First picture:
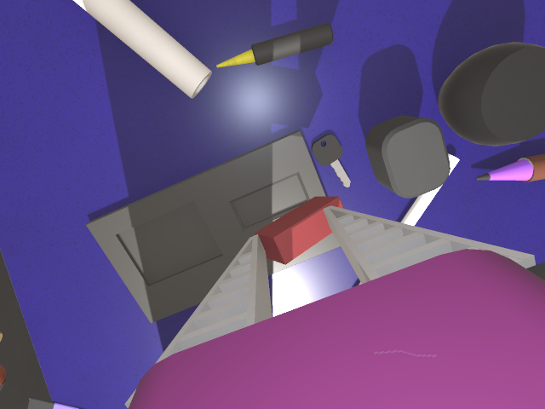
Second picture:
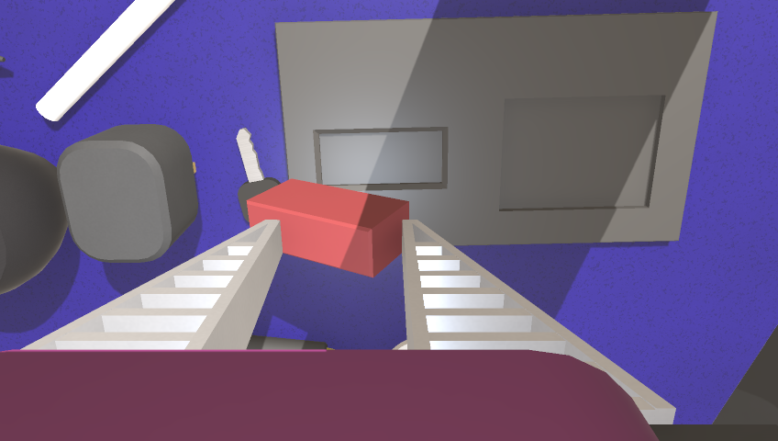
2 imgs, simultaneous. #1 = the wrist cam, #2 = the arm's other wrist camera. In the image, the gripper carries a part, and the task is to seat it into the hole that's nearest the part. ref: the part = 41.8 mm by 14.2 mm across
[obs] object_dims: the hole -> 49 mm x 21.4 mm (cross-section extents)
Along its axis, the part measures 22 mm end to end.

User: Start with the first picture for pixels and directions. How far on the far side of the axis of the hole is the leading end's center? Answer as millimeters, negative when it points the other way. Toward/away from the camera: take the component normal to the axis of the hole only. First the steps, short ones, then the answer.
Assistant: The first picture: leading end at (290, 225), hole at (270, 202)
The second picture: leading end at (349, 210), hole at (381, 159)
Let g be the gap along the axis, d the offset away from the first picture's camera, and s the offset to the right in the first picture
s ≈ 8.9 mm
In the first picture it looks 13.6 mm out along the axis: 0.3 g + 0.95 d - 0.06 s = 13.6
In the second picture it looks 15.6 mm out along the axis: 0.24 g - 0.96 d - 0.14 s = 15.6
Solving: g = 57.3 mm, d = -3.2 mm
Answer: -3.2

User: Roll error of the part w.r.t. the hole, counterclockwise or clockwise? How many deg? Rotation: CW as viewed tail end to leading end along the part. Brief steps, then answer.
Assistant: Across its leading end, its midline runs from (285, 215) to (294, 235)
Matched to the hole, that would run from (285, 215) to (295, 235)
So it's rolled about 1° clockwise
Answer: 1 degree clockwise

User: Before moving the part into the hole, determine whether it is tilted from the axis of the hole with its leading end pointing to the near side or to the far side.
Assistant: Far side

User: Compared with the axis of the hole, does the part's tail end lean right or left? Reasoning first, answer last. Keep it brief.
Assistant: Leading end at (290, 225)
20 mm back along its center line: (312, 228)
If it were straight, that would be at (294, 240)
The difference has a component of 19.8 px right
At about 2.09 px/mm, that's 19.8 / 2.09 = 9.5 mm
Its tail end leans asin(9.5 / 20) = 28° that way, so its leading end points left
Answer: Right
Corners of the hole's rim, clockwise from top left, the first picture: (232, 203), (297, 175), (308, 202), (245, 229)
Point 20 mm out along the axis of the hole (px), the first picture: (271, 212)
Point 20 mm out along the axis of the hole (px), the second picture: (380, 173)
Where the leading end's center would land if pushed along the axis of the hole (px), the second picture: (358, 163)
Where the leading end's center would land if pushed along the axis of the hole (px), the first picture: (282, 196)

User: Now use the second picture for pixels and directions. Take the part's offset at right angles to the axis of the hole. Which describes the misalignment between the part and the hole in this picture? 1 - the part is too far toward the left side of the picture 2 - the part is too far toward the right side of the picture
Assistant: 1

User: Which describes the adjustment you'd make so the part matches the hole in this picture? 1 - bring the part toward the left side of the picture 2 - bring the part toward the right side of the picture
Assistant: 2
